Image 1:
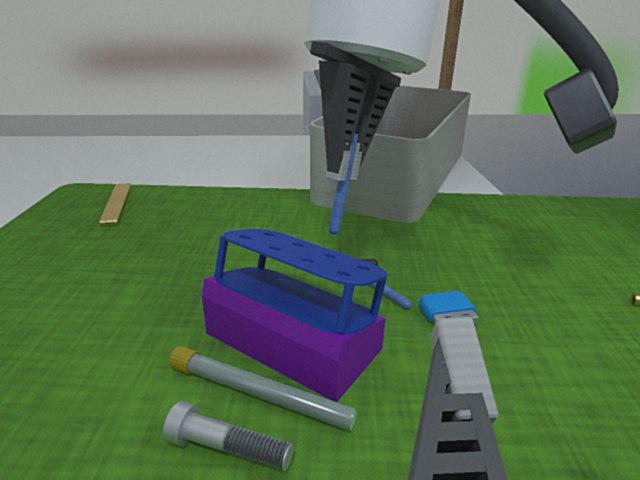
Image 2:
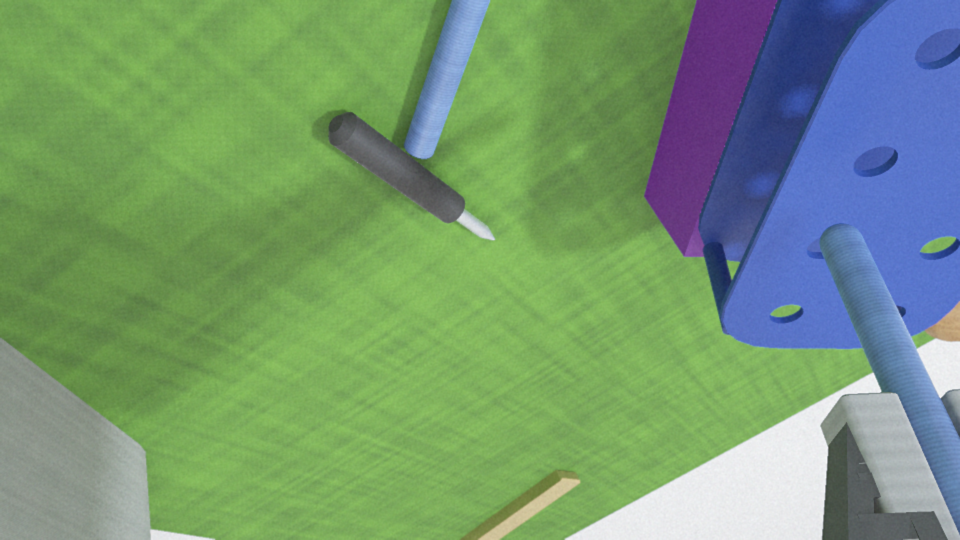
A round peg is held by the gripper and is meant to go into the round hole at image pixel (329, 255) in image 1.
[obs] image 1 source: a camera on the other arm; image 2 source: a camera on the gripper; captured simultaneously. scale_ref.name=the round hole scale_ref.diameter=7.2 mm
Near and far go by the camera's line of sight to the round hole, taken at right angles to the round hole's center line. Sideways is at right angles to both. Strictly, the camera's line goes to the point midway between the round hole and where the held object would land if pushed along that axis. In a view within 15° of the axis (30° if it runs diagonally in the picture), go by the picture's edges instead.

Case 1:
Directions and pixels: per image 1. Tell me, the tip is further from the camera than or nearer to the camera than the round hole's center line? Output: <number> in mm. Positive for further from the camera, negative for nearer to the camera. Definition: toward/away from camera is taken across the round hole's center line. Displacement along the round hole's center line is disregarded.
+9.8
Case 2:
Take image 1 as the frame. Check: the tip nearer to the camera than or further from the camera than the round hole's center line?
Further
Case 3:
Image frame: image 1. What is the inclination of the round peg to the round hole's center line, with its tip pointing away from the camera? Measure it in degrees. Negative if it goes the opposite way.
+2
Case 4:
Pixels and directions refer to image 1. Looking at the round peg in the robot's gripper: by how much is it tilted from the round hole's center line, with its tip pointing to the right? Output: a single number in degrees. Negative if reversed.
+1
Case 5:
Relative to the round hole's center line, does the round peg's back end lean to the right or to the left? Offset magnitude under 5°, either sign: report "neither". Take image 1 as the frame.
neither
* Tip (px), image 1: (333, 234)
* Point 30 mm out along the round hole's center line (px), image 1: (340, 205)
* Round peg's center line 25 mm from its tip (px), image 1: (341, 193)
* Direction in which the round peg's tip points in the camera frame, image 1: [-0.18, 0.95, 0.25]
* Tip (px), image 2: (834, 228)
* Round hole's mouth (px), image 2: (875, 162)
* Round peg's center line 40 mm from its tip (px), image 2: (934, 448)
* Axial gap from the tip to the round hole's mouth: 11.0 mm
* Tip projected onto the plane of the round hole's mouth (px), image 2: (816, 182)
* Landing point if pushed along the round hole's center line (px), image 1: (329, 251)
